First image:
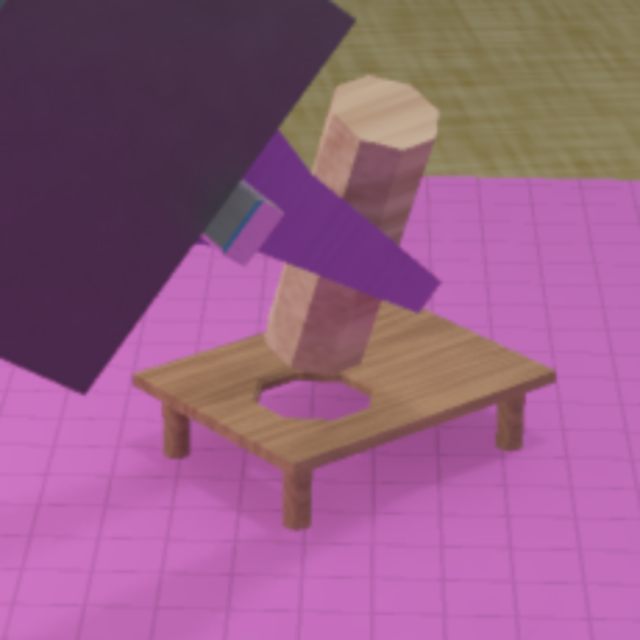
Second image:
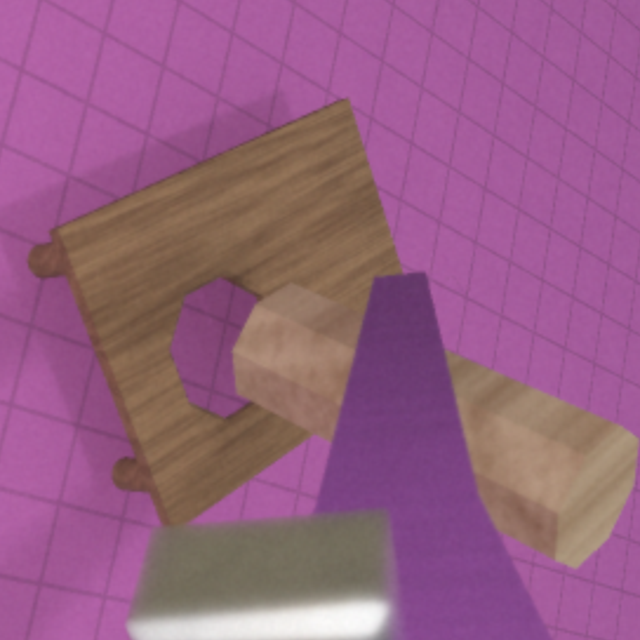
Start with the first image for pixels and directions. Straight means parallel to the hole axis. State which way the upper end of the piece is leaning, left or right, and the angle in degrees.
Right, 12 degrees
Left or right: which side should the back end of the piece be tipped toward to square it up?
Left
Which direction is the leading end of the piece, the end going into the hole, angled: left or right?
left
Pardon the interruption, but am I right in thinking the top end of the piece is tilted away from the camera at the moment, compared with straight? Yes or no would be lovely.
No
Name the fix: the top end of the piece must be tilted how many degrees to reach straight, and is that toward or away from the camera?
19 degrees away from the camera
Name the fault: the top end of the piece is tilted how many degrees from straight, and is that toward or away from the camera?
19 degrees toward the camera
